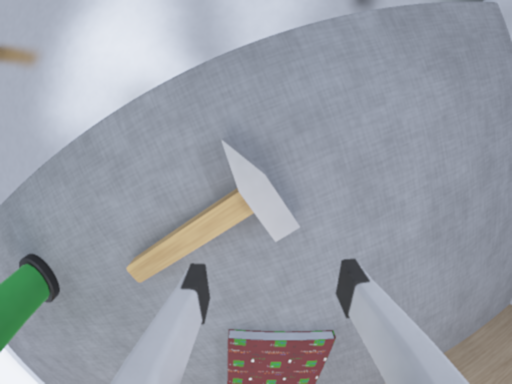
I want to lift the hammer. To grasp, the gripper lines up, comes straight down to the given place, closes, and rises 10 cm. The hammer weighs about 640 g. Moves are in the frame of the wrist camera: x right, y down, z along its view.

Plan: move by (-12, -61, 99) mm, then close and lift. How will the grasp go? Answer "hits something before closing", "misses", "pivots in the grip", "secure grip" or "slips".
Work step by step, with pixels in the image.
Open fingertips: (214, 181) and (294, 180)
Their height above the table: 26 mm
Way in: clear.
The fingers overlap it by 3 mm from their tips.
Width at the pads: 41 mm
Once gripped, the pads press on it about 5° from head-on.
Weight: about 640 g
Center of mass: (254, 199), 22 mm horizontally from the middle of where it's gripped
The pads can hold that.
Answer: secure grip
